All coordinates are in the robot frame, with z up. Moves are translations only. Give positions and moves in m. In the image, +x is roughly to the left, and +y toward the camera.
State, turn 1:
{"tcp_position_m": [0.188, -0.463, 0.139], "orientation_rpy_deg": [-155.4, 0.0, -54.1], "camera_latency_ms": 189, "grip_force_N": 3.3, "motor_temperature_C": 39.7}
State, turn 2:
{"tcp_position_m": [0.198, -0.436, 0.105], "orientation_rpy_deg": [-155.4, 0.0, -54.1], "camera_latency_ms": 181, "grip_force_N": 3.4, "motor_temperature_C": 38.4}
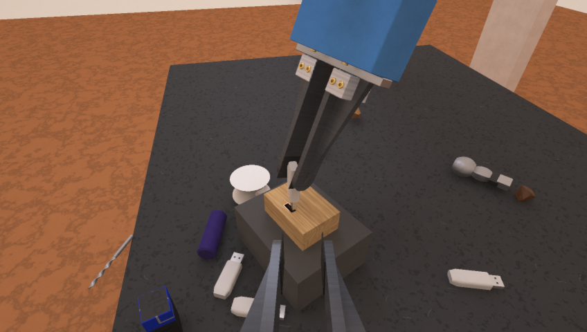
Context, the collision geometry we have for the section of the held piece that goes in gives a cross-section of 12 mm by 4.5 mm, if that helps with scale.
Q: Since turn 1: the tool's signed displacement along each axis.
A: [0.010, 0.027, -0.034]
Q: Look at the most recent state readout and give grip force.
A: 3.4 N
